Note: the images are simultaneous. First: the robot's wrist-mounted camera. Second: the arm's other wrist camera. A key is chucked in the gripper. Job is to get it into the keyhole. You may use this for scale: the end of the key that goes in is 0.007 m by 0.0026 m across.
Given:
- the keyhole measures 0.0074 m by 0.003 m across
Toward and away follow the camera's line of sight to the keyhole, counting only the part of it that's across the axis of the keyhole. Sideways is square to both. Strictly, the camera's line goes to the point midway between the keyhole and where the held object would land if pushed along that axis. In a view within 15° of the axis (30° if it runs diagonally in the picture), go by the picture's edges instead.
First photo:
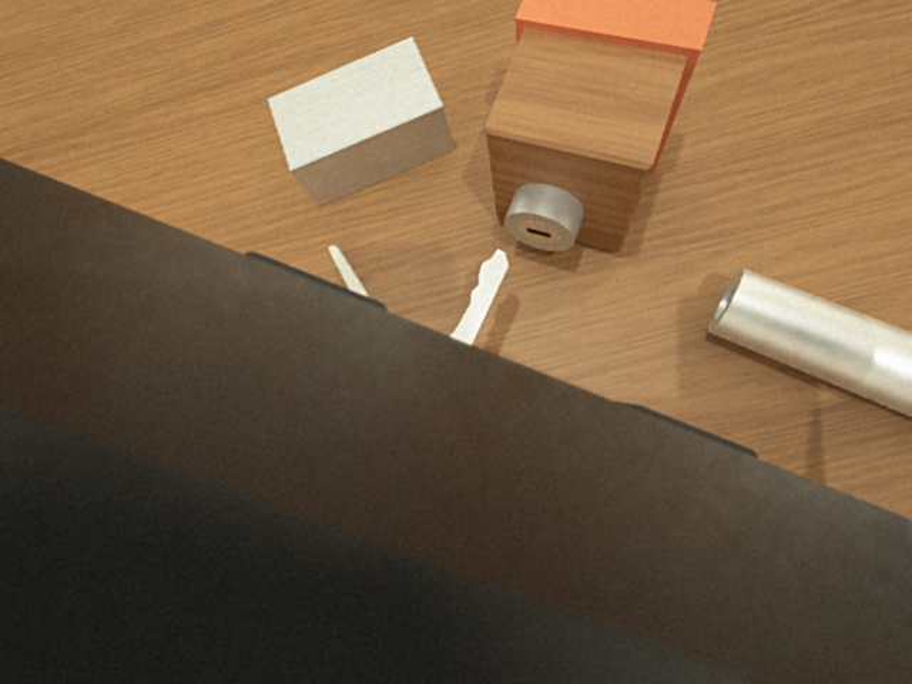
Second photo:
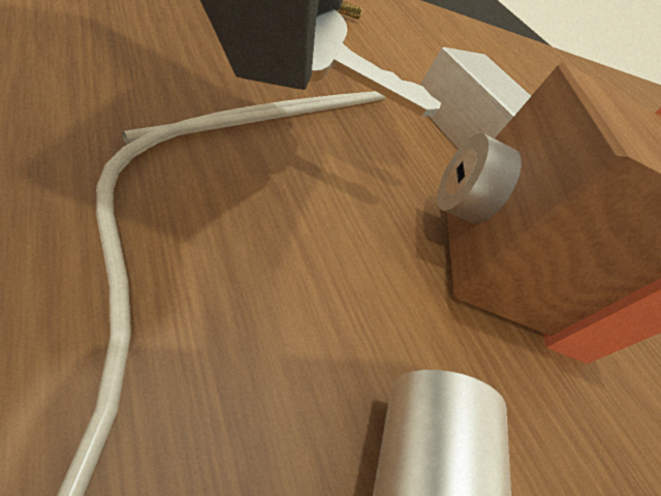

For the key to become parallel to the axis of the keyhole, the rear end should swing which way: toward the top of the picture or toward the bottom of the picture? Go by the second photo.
Down
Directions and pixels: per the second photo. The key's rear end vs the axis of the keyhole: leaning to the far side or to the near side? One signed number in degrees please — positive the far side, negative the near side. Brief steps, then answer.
If it were straight, the key would be seen about 74° from end-on
It's seen about 78° from end-on
Its rear end leans 78 - 74 = 4° to the far side, so its tip points to the near side
Answer: 4
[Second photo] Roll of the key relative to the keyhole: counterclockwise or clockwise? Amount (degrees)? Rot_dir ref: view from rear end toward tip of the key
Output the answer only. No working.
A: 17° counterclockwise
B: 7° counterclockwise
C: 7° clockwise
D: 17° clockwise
D
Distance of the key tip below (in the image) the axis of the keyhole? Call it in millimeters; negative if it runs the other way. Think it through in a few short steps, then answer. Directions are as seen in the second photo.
Tip at (437, 109), keyhole at (460, 172)
Gap along the axis ≈ 13.2 mm
Pushed straight in, it lands at (480, 130)
Its miss has a component of 46.4 px toward the top of the picture
Scale that way ≈ 4.07 px/mm
Offset = 46.4 / 4.07 = 11.4 mm
Answer: -11.4
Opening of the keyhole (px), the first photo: (538, 232)
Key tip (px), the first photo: (500, 252)
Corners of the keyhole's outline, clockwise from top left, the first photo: (526, 227), (550, 233), (550, 238), (527, 231)
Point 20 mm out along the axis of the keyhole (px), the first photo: (517, 292)
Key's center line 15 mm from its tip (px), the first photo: (478, 299)
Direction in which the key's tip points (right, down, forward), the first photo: [0.42, -0.89, 0.17]
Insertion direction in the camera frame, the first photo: [0.35, -0.92, 0.19]
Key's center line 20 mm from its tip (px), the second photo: (368, 71)
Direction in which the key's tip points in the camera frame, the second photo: [0.90, 0.42, 0.12]
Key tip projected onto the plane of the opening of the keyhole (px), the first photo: (515, 211)
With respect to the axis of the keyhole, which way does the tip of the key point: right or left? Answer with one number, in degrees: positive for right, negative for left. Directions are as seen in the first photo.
5
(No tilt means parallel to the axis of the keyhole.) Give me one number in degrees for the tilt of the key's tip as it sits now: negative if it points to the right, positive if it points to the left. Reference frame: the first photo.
-5°
